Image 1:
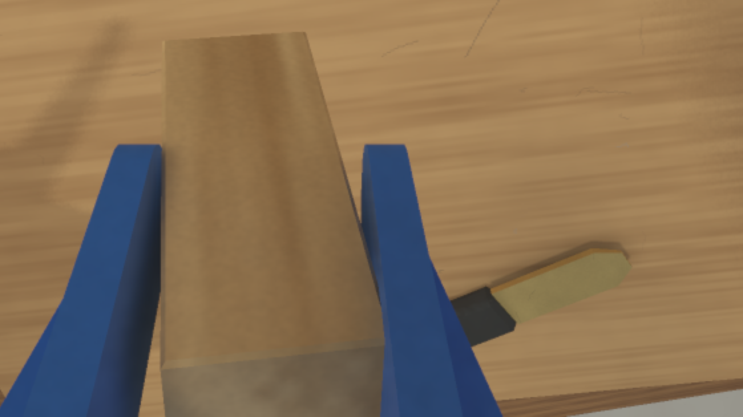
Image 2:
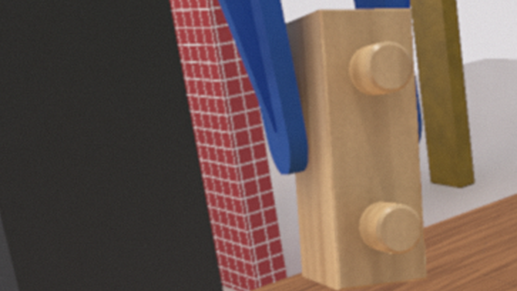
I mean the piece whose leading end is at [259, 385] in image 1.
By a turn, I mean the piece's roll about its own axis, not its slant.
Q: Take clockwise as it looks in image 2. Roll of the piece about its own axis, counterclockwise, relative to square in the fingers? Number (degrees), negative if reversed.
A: -7
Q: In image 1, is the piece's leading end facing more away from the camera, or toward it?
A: Away
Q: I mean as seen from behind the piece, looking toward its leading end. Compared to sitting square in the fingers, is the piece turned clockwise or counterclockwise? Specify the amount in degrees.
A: Counterclockwise, 7°
